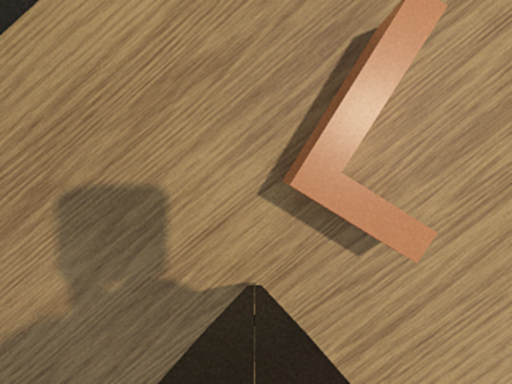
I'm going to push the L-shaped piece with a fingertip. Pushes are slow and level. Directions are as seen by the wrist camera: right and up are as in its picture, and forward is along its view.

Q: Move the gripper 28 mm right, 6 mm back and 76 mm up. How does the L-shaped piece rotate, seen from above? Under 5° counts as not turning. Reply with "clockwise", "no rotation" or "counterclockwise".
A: clockwise

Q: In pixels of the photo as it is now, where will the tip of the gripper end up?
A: (314, 134)

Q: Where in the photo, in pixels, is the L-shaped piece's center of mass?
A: (356, 143)

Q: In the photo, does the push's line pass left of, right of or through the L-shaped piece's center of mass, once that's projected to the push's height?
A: Left of it
